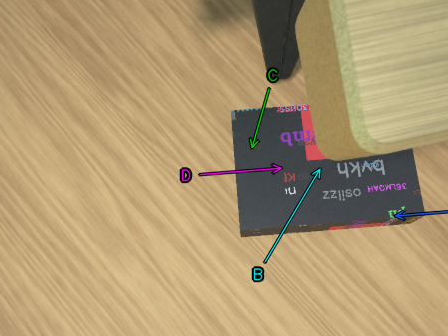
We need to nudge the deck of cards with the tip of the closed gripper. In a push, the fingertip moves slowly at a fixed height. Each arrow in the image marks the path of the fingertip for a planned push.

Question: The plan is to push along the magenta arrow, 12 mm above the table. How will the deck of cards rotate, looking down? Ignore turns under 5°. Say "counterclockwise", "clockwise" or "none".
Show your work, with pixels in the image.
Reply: The push goes from (199, 174) to (280, 168).
In the image, it goes mostly right.
The center of mass is at (321, 167).
The push's line passes through the center of mass.
Pushing right, through the center of mass, slides it with almost no turn.
Answer: none
